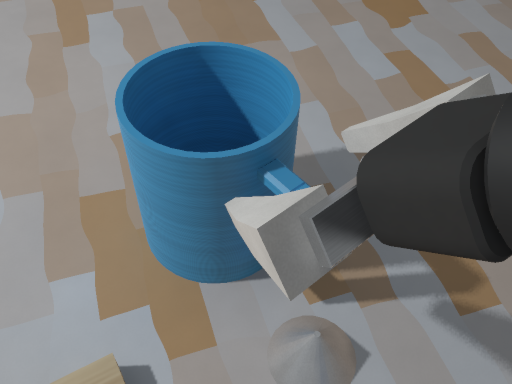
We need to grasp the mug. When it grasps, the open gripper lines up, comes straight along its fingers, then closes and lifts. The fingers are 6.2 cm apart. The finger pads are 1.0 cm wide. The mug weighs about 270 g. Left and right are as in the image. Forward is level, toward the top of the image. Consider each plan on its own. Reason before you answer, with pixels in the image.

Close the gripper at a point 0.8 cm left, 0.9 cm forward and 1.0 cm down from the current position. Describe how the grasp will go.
Open fingertips: (221, 206) and (322, 144)
Their height above the table: 8.2 cm
Way in: clear.
The fingers overlap it by 1.7 cm from their tips.
Width at the pads: 1.1 cm
Once gripped, the pads press on it head-on.
Weight: about 270 g
Center of mass: (220, 182)
The pads can hold that.
Answer: It's held firmly, and lifts cleanly.

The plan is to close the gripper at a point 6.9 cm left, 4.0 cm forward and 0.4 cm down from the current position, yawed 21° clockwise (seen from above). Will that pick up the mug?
Open fingertips: (83, 129) and (209, 104)
Their height above the table: 8.9 cm
Way in: clear.
The fingers overlap it by 2.4 cm from their tips.
Width at the pads: 0.7 cm
Once gripped, the pads press on it about 10° from head-on.
Weight: about 270 g
Center of mass: (220, 182)
The pads can hold that.
Answer: Yes
